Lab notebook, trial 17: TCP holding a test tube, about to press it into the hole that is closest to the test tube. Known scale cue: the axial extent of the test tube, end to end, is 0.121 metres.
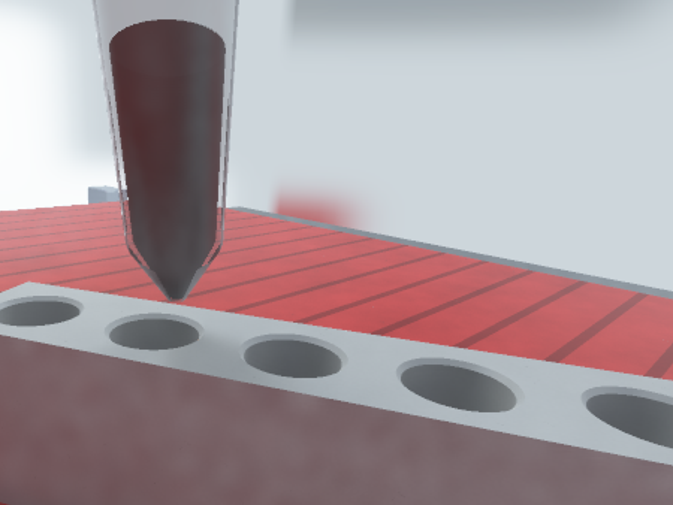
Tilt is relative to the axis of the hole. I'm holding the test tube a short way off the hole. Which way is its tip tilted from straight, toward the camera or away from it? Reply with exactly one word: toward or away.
away
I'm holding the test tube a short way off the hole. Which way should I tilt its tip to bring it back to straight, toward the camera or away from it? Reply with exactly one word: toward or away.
toward
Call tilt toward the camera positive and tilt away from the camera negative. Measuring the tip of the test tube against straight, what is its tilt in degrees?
-31°
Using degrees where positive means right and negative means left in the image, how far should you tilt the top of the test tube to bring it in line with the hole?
2°
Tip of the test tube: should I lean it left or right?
Left.
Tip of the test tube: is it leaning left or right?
Right.
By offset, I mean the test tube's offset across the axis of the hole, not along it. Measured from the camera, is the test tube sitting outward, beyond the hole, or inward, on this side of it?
Outward
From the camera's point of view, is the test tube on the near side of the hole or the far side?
The far side.
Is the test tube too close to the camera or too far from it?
Too far
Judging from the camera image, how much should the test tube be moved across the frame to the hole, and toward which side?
6.2 mm toward the left
